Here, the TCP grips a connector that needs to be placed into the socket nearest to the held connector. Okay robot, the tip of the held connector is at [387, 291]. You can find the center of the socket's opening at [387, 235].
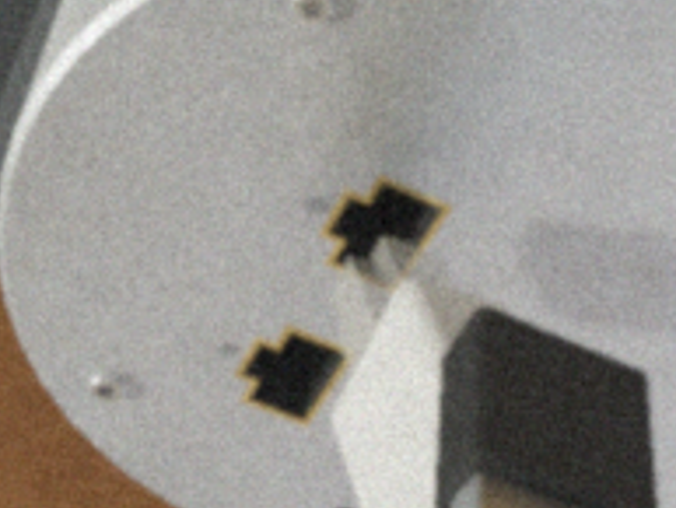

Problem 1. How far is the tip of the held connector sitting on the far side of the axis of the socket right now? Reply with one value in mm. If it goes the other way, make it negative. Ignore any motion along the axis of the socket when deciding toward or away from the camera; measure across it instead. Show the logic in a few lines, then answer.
Tip at [387, 291], socket at [387, 235]
Gap along the axis ≈ 8.3 mm
Pushed straight in, it lands at [391, 240]
Its miss has a component of 4.3 px away from the camera
Scale that way ≈ 7.42 px/mm
Offset = 4.3 / 7.42 = 0.6 mm
Answer: +0.6

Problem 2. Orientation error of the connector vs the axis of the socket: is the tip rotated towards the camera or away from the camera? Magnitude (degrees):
12 degrees away

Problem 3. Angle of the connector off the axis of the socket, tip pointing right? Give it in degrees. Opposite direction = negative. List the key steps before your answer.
Tip at [387, 291]
20 mm back along its center line: [431, 395]
If it were straight, that would be at [375, 427]
The difference has a component of 52.8 px right
At about 10.66 px/mm, that's 52.8 / 10.66 = 5.0 mm
Its rear end leans asin(5.0 / 20) = 14° that way, so its tip points left
Answer: -14

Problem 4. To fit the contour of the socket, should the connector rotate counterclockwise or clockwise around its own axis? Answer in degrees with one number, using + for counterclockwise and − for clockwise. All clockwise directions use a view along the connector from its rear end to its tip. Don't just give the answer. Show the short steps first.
Across its tip, its midline runs from [364, 337] to [411, 243]
Matched to the socket, that would run from [364, 337] to [411, 243]
So it's rolled about 0°
Answer: 0

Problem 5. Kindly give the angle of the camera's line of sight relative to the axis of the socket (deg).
39

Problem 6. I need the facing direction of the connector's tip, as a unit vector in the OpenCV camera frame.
[-0.25, -0.55, 0.80]

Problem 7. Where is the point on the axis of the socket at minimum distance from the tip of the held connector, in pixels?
[383, 286]
